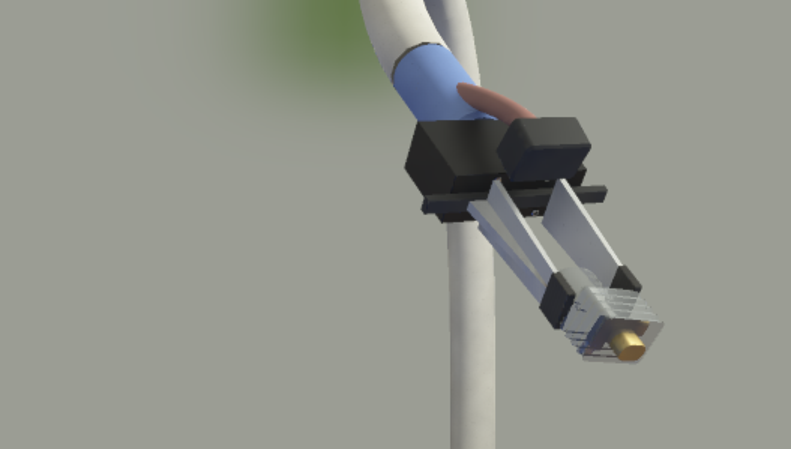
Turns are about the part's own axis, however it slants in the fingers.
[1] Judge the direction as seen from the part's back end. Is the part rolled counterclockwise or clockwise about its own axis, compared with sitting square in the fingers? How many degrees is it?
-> 13° counterclockwise

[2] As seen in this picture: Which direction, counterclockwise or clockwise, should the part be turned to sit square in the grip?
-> counterclockwise

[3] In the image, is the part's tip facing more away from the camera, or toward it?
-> toward

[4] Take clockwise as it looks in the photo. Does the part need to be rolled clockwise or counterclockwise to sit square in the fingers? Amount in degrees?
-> 13° counterclockwise
